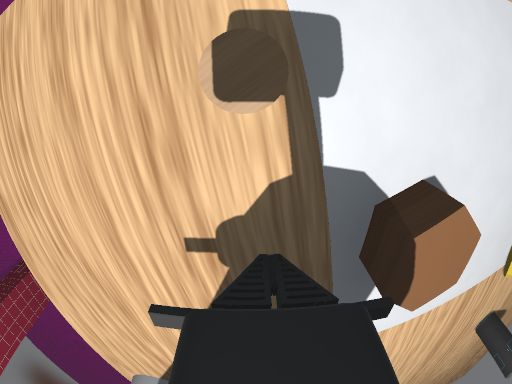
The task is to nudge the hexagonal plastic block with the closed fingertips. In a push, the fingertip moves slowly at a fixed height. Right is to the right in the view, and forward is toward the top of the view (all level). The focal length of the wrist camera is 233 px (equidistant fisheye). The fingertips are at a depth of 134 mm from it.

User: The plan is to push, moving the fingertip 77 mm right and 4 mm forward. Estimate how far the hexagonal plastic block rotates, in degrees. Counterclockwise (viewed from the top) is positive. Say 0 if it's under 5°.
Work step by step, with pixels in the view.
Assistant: The push goes from (269, 258) to (385, 245).
In the view, it goes mostly right.
The center of mass is at (421, 247). Projected to the push's height, it's at (414, 240).
The push's line passes through the center of mass.
Pushing right, through the center of mass, slides it with almost no turn.
Answer: 0

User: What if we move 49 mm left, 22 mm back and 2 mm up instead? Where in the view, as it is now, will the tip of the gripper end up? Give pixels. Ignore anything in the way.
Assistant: (193, 285)

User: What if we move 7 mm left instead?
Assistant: (257, 258)

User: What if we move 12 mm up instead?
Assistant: (270, 271)

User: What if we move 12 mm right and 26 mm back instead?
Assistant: (286, 287)
